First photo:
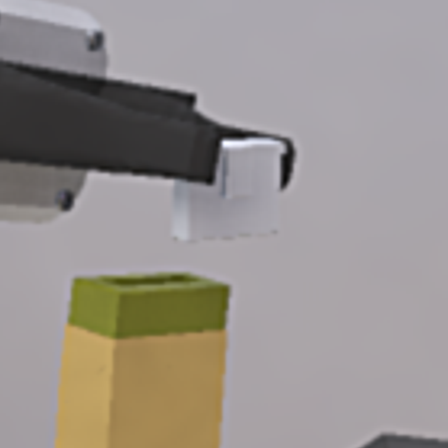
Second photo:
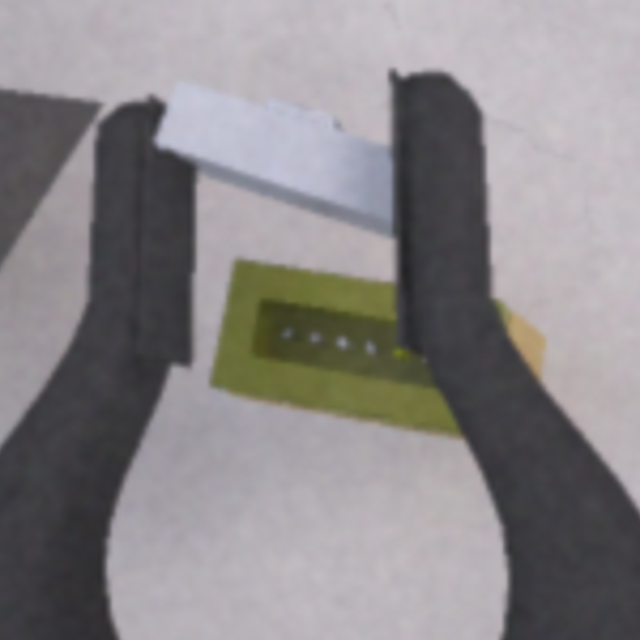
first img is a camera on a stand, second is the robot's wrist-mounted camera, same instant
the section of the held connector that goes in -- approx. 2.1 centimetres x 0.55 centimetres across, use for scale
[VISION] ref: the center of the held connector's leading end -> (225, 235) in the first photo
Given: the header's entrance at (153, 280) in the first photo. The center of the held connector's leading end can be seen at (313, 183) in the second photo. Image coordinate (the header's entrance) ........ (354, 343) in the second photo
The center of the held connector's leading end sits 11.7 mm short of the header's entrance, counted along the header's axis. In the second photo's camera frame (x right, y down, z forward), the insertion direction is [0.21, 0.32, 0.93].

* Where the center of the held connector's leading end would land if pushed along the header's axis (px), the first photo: (218, 294)
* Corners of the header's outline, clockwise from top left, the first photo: (100, 280), (183, 275), (204, 281), (121, 286)
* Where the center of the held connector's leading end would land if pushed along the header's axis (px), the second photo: (334, 207)
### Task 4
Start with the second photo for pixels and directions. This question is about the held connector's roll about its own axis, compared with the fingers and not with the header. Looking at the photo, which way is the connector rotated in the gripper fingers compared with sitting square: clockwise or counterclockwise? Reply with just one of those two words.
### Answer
clockwise
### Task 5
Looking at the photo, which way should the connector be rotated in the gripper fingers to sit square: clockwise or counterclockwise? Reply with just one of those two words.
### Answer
counterclockwise
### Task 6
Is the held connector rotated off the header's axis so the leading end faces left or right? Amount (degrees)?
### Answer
3.7 degrees left
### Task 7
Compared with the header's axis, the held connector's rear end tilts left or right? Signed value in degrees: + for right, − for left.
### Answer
3.7
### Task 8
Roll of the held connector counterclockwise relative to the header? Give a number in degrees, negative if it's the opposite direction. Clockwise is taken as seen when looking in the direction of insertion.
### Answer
-9.3
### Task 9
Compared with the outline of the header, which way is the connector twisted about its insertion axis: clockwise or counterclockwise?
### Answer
It's twisted clockwise.
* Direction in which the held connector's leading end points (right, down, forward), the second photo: [0.14, 0.26, 0.95]
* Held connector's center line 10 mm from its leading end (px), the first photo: (227, 184)
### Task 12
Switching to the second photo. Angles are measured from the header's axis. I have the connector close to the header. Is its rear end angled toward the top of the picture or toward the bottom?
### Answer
Bottom
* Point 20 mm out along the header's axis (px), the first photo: (164, 181)
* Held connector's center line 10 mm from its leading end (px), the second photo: (298, 166)
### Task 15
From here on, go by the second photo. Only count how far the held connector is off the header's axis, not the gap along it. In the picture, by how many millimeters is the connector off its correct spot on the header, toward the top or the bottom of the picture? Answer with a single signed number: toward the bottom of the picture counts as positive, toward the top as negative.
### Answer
-14.4 mm
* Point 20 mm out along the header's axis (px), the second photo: (316, 320)
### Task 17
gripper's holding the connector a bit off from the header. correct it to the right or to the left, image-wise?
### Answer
to the right
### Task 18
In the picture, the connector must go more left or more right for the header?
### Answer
More right
